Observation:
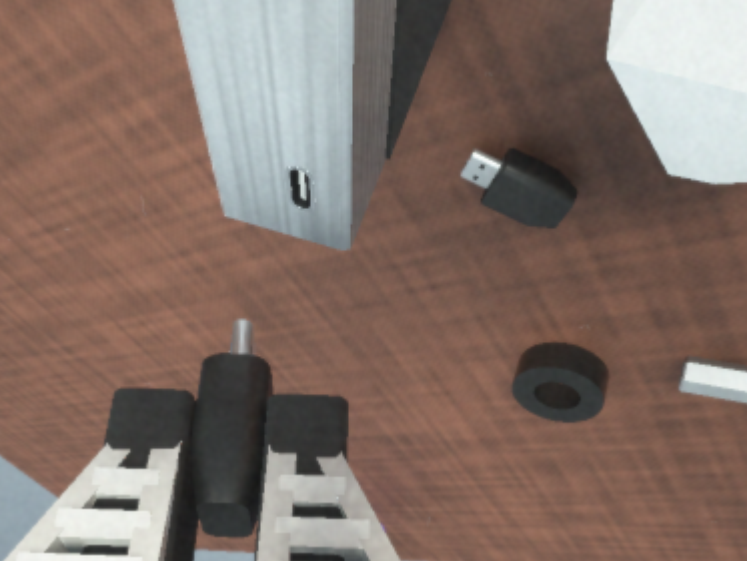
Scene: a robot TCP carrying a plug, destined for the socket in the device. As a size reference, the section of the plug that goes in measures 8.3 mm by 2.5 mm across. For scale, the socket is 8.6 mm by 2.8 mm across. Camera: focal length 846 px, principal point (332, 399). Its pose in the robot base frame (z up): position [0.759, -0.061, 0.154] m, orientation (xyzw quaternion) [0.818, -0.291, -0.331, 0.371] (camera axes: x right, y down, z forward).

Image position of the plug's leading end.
(244, 337)

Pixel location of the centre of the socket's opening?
(300, 189)

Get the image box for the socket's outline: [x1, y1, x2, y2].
[289, 169, 311, 208]

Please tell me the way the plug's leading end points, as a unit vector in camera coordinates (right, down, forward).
[0.04, -0.86, 0.51]

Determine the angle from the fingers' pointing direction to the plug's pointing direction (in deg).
0 deg

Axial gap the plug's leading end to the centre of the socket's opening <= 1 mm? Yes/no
no

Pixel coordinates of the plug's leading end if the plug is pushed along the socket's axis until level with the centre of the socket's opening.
(306, 191)

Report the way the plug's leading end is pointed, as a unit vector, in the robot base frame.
[-0.17, 0.24, -0.96]

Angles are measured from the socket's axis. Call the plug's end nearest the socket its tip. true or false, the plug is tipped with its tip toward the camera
false

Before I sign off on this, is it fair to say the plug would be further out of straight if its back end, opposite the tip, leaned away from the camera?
No

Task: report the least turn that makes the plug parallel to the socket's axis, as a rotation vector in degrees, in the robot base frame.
[-7, -18, -3]

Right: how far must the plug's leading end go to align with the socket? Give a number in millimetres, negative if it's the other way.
-1

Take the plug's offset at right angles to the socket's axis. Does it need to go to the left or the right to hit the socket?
left

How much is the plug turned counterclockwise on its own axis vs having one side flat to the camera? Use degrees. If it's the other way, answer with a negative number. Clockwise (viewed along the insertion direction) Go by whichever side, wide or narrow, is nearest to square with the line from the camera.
8
